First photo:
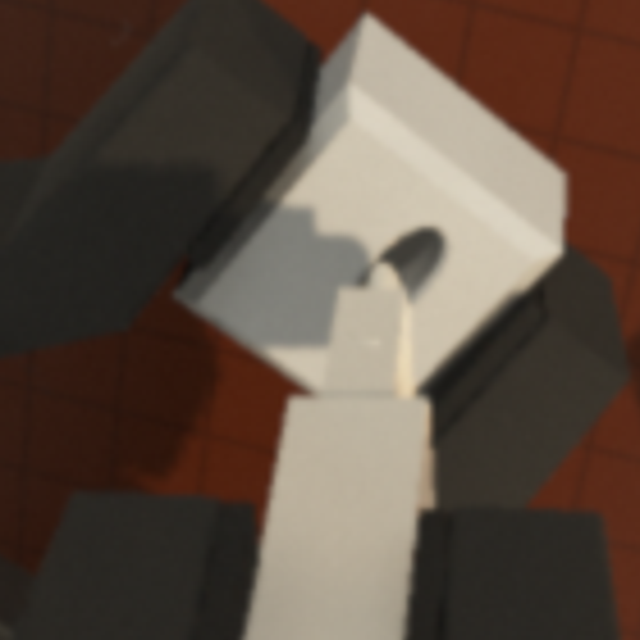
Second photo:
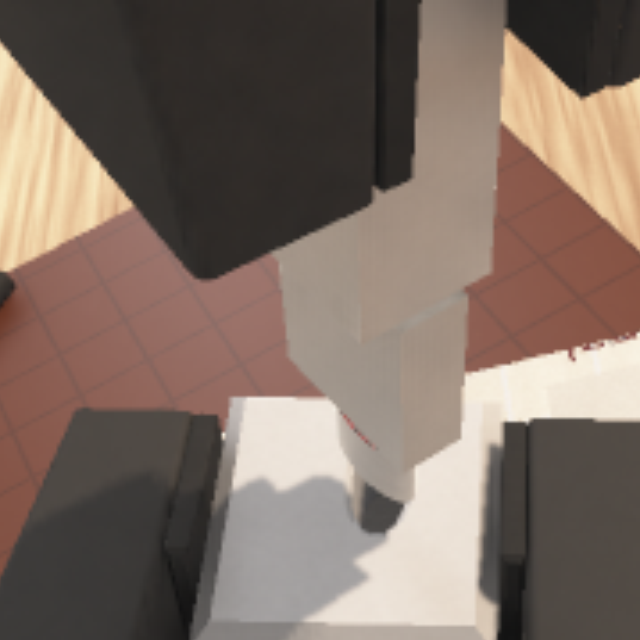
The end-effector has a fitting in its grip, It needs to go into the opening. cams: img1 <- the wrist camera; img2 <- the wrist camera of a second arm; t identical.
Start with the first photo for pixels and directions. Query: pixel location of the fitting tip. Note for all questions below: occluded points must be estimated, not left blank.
(385, 306)
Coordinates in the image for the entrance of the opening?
(399, 274)
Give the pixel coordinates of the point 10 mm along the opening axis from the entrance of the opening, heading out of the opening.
(390, 337)
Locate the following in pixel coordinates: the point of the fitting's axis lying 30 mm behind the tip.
(352, 550)
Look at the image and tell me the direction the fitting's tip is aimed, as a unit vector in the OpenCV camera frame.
[0.03, -0.68, 0.73]
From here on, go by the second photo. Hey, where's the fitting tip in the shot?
(375, 465)
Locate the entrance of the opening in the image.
(379, 479)
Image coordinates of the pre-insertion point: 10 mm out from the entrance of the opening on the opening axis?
(371, 385)
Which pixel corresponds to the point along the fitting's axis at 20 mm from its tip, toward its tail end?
(369, 258)
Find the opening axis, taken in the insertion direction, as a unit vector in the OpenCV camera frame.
[-0.02, 0.58, 0.82]
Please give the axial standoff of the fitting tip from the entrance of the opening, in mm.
3 mm
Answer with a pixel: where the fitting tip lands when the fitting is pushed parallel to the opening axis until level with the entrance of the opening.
(378, 494)
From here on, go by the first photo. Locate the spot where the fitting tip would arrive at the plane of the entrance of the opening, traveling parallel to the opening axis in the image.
(389, 286)
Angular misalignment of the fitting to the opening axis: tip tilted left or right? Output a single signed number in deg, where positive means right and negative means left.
-1
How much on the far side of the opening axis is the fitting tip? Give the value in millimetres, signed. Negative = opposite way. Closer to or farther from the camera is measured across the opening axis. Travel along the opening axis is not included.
+1
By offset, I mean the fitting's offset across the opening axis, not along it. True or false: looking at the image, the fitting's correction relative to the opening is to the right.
True
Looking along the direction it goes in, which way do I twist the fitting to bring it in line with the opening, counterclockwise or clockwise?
Twist it 41° clockwise.
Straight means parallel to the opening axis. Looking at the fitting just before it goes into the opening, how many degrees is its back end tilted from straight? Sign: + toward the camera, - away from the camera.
-3°
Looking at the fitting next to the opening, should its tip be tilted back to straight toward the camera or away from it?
Its tip should be tilted back away from the camera.
